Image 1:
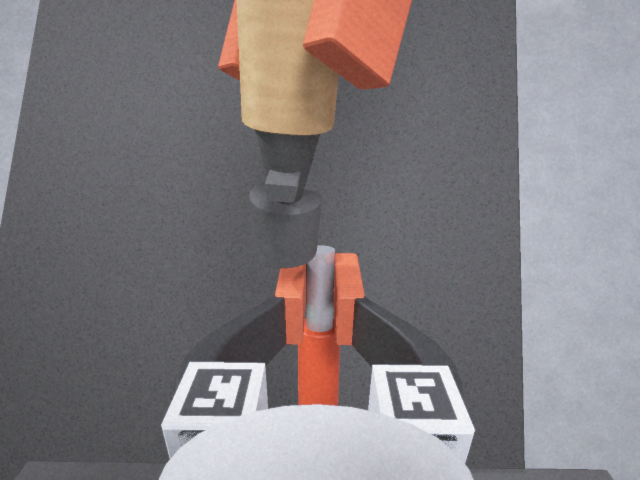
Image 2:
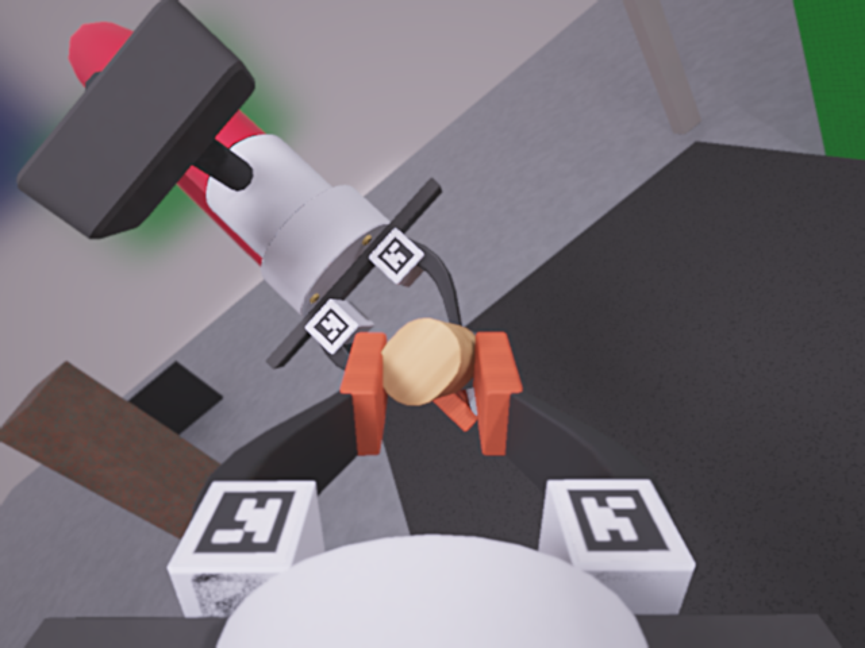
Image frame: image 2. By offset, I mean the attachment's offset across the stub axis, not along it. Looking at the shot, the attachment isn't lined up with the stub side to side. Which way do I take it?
Right
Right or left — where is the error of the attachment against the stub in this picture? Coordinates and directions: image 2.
Left
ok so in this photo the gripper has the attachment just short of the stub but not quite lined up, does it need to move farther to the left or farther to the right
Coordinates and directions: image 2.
farther to the right
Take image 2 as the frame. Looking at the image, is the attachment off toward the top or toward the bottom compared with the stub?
It's off toward the top of the image.
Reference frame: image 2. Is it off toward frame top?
Yes
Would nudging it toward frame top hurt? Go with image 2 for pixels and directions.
Yes
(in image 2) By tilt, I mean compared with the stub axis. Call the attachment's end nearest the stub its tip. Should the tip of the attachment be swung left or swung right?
It should be swung left.
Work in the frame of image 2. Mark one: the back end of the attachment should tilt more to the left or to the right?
right
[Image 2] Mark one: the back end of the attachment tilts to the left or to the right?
left
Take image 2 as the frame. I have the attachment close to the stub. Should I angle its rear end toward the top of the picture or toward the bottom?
Bottom
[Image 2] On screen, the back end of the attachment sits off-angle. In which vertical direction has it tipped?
Up
